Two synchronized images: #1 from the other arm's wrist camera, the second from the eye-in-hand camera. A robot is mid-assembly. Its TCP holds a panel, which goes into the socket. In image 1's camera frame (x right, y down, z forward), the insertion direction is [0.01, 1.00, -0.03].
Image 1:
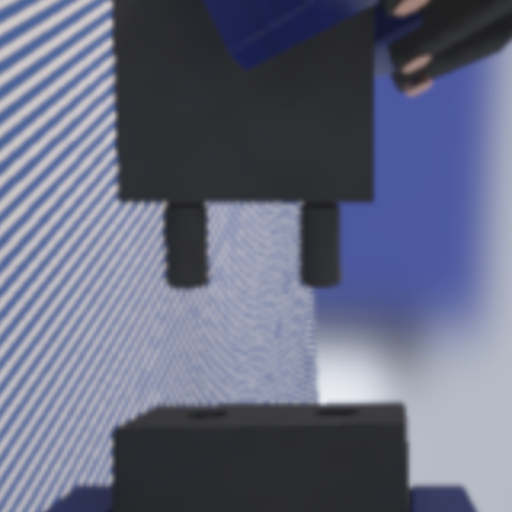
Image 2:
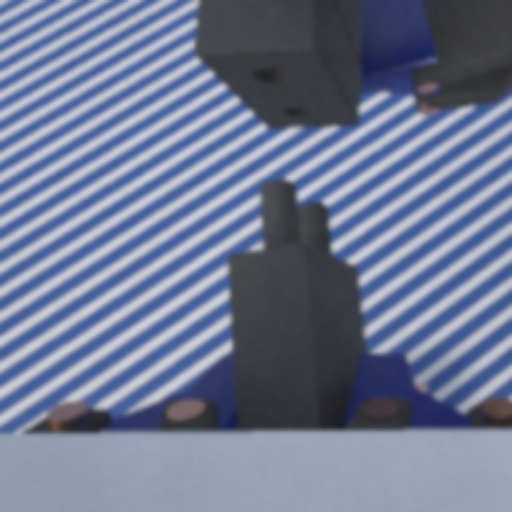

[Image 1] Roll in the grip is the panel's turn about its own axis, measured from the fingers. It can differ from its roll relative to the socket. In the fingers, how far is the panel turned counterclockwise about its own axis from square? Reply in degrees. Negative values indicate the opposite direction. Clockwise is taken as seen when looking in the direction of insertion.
7

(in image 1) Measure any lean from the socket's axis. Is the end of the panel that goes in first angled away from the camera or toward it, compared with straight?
away

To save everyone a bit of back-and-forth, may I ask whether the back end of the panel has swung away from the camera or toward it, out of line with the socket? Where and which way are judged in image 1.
Toward

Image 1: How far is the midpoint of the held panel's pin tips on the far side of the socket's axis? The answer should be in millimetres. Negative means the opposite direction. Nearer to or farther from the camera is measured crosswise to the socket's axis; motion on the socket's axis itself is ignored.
-1.3

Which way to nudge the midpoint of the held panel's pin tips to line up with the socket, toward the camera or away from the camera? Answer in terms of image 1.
away

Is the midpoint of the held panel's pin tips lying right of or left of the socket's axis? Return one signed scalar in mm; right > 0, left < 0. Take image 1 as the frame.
-2.2
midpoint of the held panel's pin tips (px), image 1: (254, 286)
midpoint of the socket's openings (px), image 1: (271, 413)
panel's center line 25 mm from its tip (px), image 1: (251, 99)
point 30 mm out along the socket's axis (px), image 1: (271, 195)
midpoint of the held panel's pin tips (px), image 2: (296, 195)
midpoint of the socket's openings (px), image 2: (288, 95)
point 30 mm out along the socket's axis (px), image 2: (279, 267)
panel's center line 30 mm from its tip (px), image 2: (311, 377)
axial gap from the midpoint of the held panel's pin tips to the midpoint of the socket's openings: 17.5 mm
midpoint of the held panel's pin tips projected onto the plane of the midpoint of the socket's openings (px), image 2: (300, 99)
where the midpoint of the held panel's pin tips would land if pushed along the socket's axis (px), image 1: (254, 415)

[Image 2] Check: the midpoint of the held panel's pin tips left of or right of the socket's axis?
right

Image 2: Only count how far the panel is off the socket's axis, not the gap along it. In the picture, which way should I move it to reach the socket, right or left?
left
